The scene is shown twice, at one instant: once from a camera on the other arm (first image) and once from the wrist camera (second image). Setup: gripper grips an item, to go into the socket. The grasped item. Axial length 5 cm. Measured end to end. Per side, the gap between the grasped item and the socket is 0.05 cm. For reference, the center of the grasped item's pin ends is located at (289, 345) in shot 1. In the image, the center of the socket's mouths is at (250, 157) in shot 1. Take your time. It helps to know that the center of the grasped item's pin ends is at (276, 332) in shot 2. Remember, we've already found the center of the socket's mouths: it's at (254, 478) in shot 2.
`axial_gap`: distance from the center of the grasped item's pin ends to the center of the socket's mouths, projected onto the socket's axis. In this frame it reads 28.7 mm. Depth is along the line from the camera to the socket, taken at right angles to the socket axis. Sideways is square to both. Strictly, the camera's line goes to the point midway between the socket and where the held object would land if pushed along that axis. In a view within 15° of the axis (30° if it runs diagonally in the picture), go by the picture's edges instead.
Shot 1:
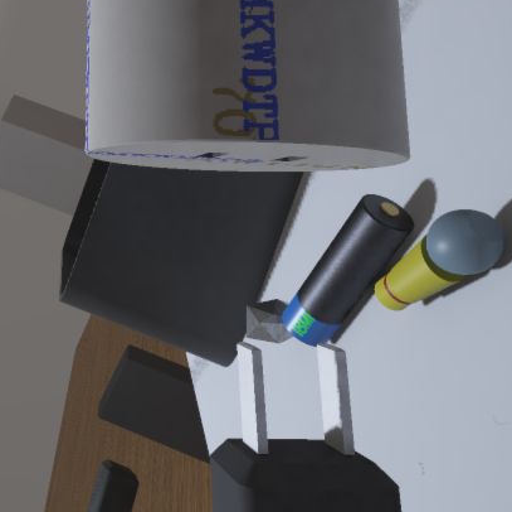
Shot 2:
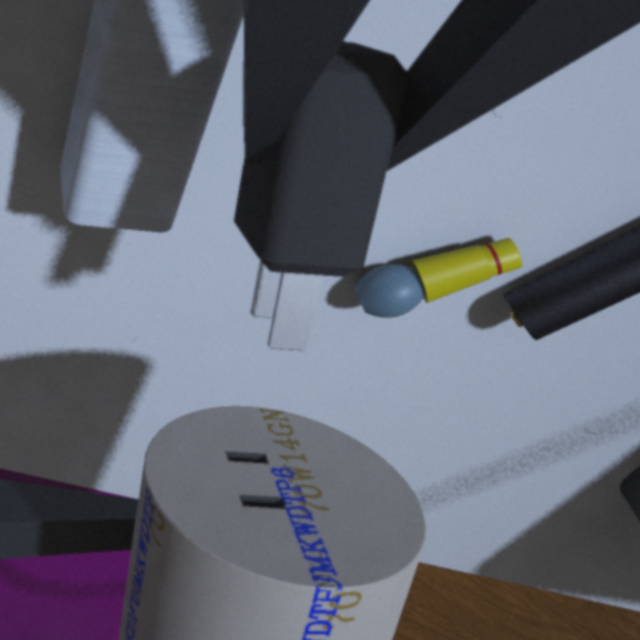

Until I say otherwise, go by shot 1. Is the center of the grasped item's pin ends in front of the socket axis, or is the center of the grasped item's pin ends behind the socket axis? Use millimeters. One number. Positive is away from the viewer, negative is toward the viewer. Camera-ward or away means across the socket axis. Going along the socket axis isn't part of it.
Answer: 2.1
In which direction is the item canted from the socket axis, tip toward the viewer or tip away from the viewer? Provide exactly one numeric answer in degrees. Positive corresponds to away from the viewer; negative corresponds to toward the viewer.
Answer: -1
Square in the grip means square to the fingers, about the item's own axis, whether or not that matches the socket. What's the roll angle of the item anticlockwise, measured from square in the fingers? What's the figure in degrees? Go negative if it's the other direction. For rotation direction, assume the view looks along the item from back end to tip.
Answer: 0
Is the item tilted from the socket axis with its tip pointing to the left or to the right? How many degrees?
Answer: Left, 2 deg
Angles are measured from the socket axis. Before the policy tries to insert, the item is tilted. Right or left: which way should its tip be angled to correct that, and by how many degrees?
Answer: Right, 2 degrees
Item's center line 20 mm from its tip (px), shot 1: (300, 487)
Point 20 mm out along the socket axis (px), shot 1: (254, 284)
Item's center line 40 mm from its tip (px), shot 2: (320, 111)
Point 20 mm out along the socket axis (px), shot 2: (273, 389)
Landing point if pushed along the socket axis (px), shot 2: (249, 461)
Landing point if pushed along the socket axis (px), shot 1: (282, 158)
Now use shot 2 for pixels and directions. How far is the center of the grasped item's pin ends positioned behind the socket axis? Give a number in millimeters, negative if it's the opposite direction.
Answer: 5.0
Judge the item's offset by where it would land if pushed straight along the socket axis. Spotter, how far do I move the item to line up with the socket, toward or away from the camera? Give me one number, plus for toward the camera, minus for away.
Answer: +5.0 mm
